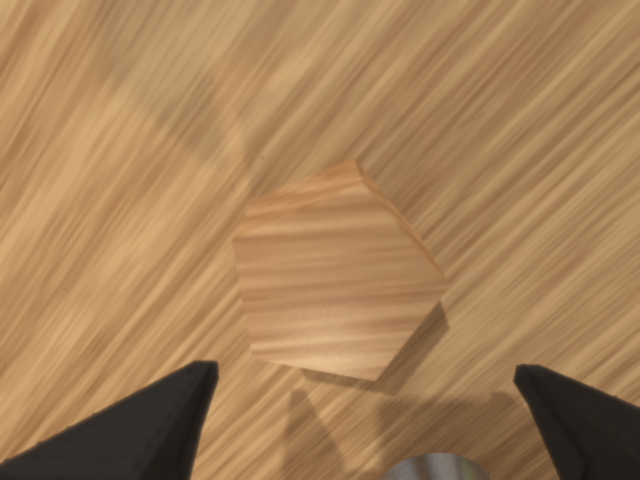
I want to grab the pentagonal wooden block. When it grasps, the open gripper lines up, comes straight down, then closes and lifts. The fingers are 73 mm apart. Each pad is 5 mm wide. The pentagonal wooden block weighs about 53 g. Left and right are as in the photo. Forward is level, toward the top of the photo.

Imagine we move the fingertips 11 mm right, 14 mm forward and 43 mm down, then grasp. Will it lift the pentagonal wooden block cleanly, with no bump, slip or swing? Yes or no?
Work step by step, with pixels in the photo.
Open fingertips: (275, 250) and (497, 254)
Their height above the table: 12 mm
Way in: a finger hits the pentagonal wooden block at (265, 297).
Answer: No
